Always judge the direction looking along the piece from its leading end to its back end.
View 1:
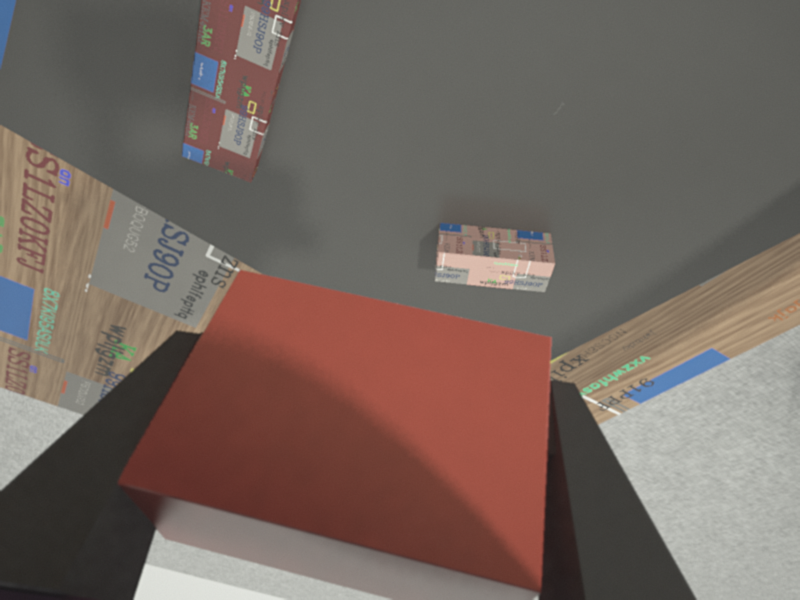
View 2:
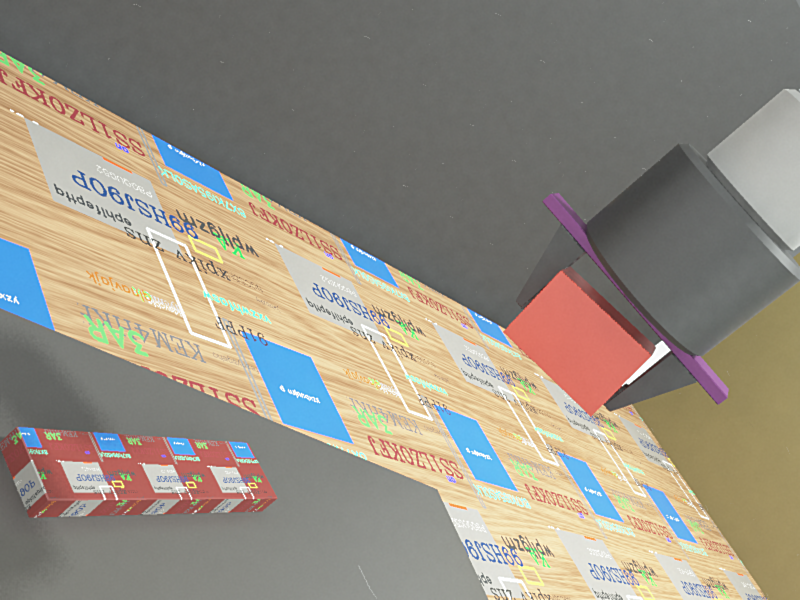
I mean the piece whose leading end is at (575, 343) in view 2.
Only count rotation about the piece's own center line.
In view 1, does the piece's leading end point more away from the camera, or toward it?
Away

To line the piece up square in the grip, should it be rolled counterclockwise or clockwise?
Clockwise

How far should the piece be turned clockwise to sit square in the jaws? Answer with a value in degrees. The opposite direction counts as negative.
6

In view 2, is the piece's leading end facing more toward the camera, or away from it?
Toward
